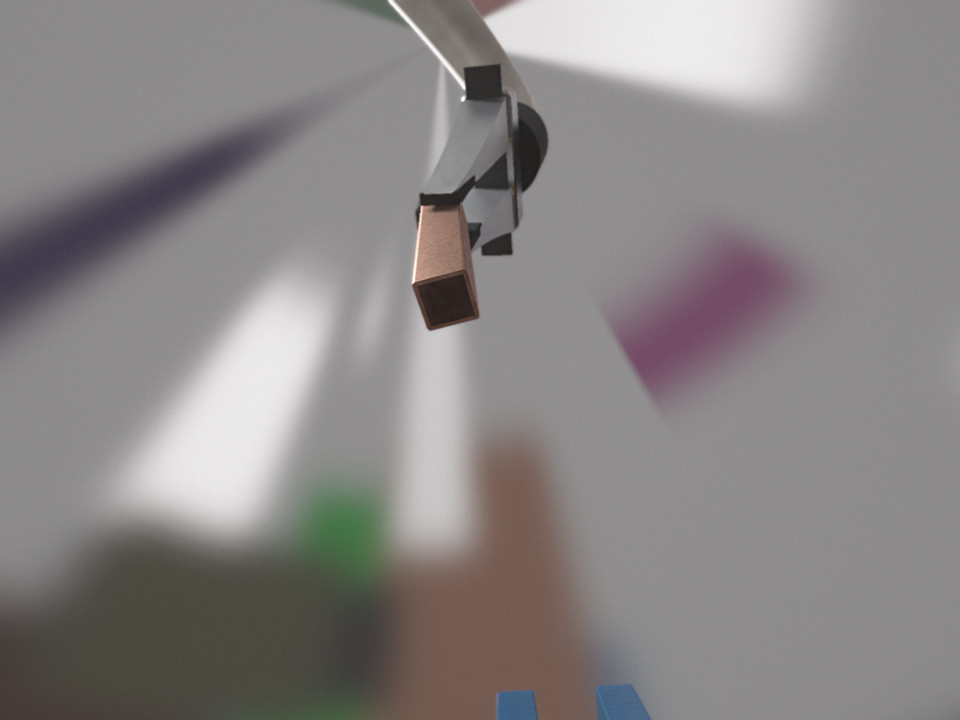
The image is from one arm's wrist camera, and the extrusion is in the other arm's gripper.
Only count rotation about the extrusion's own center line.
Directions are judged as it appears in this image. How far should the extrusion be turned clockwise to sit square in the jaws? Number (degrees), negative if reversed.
8.8

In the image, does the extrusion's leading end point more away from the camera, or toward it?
Toward
